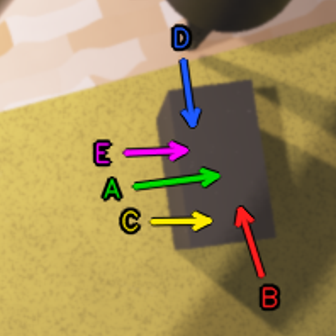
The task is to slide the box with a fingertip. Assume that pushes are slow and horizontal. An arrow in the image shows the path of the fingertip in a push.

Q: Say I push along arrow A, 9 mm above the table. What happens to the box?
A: It slides along with almost no turn.
